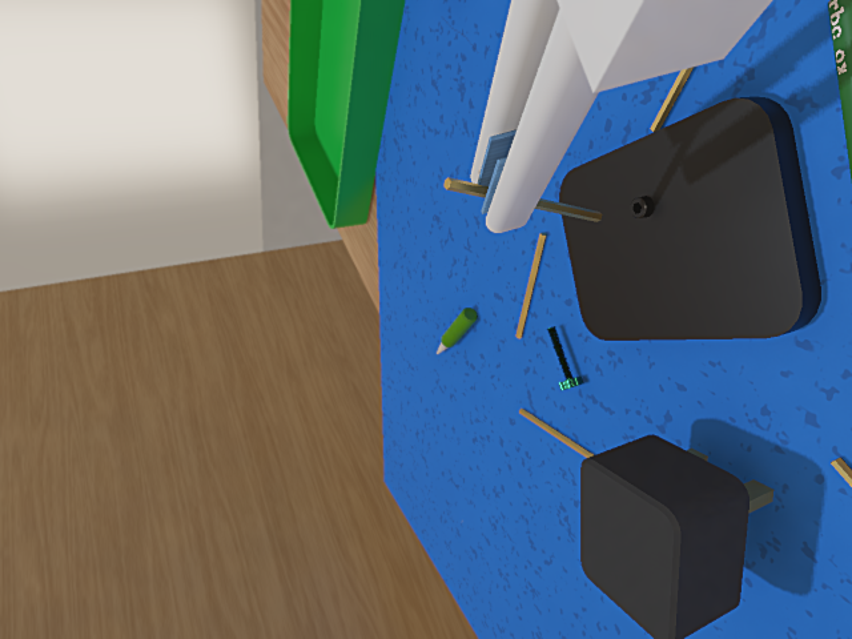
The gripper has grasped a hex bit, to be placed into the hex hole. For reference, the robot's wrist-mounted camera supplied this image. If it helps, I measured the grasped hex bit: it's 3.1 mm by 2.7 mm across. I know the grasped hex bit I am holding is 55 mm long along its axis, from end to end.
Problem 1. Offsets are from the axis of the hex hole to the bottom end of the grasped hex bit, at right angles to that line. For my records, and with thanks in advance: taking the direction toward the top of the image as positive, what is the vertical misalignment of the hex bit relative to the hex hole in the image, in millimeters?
-1 mm
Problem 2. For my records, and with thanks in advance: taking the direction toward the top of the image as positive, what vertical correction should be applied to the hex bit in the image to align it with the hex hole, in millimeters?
+1 mm
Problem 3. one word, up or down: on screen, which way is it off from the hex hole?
down
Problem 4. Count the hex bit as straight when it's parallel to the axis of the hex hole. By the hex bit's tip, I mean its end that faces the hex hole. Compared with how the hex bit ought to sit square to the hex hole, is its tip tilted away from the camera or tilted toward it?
Away from the camera
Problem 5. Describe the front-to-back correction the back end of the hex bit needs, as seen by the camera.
Leaning away from the camera
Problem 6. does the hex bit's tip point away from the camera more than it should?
yes
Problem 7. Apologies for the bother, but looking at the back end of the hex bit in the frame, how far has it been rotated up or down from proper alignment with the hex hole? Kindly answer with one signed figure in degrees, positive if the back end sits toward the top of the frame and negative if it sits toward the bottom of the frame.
+15°
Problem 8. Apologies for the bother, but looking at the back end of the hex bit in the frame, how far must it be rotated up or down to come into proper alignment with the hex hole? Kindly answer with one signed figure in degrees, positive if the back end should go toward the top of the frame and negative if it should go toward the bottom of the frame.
-15°
